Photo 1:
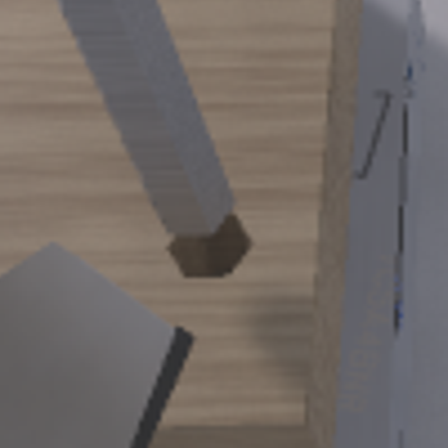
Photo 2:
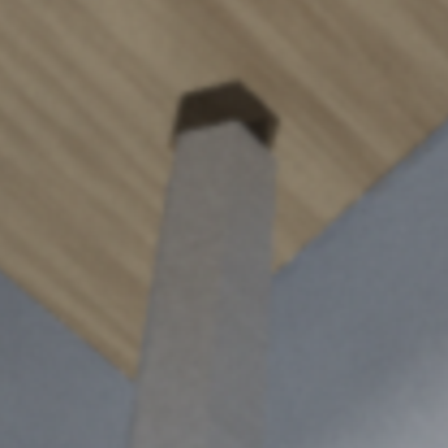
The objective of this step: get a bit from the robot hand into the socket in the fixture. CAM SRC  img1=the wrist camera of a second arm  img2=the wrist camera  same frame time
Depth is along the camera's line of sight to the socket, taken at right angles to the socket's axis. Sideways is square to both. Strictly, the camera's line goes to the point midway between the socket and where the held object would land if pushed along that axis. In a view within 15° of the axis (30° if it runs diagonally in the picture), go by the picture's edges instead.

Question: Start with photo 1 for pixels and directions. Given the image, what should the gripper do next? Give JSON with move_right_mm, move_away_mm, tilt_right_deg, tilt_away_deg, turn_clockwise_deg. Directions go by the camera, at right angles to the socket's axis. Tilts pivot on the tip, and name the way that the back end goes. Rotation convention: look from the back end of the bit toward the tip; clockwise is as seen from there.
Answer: {"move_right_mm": -0.1, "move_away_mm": -0.1, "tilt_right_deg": 0, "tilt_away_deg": 0, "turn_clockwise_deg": 0}
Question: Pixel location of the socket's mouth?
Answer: (210, 245)
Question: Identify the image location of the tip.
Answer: (195, 208)
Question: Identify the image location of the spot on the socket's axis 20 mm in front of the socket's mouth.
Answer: (165, 138)
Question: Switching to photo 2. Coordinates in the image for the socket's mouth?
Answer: (224, 133)
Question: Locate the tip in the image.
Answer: (222, 169)
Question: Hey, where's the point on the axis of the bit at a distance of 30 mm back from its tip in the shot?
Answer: (201, 360)
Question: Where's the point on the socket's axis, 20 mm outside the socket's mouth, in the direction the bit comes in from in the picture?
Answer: (214, 242)
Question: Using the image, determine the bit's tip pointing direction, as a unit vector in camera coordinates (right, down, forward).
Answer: [0.05, -0.57, 0.82]
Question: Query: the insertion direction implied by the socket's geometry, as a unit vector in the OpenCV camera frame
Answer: [0.05, -0.57, 0.82]
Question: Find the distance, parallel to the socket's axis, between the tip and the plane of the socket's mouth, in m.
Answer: 0.0073 m
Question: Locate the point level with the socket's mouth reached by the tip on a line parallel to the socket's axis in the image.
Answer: (225, 133)
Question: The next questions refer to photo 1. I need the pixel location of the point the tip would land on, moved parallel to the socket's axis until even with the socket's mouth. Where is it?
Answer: (210, 244)
